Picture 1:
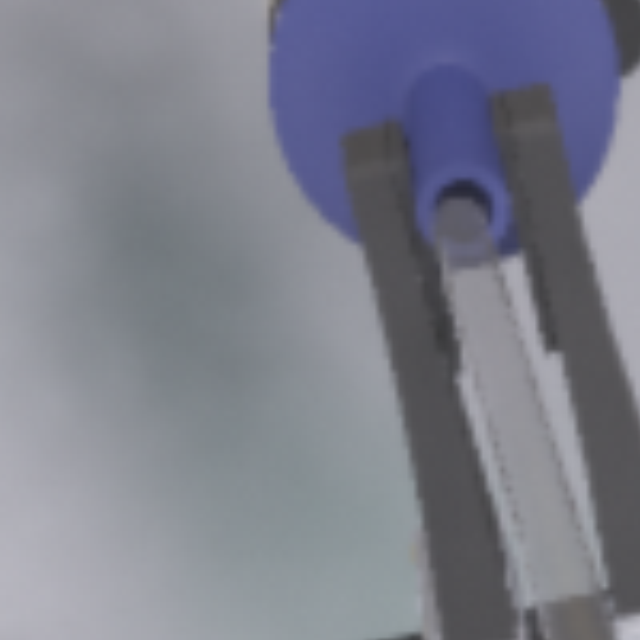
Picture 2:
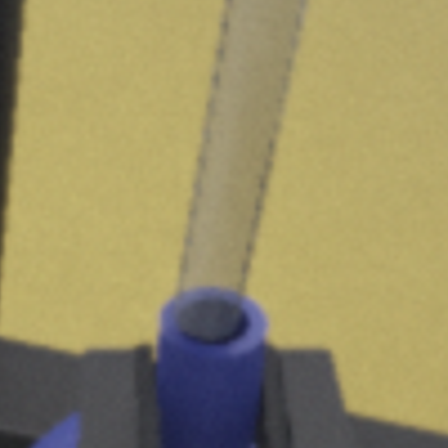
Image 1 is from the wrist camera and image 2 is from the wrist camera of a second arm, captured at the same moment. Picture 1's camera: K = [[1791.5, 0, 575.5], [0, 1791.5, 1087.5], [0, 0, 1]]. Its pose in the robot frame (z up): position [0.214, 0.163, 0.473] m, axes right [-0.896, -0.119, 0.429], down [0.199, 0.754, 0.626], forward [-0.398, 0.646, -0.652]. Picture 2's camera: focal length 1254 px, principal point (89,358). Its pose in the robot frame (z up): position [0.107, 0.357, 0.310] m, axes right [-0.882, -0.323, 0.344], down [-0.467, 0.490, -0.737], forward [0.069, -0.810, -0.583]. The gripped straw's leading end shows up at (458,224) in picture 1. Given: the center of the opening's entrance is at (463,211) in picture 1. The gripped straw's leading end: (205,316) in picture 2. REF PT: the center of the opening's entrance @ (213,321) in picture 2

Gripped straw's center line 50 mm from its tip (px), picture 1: (523,443)
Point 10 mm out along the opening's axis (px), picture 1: (468,247)
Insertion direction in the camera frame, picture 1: [-0.11, -0.78, 0.62]
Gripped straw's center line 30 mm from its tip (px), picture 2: (248,94)
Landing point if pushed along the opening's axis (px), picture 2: (204,326)
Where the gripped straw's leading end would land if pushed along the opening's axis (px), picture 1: (457,219)

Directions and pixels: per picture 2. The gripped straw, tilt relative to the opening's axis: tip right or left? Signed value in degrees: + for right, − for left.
-5

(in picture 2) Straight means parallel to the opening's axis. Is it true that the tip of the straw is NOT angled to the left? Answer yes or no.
no

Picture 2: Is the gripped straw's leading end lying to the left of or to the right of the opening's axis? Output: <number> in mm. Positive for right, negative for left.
-1

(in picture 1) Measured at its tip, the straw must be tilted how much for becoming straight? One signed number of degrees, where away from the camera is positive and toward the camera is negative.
+3°
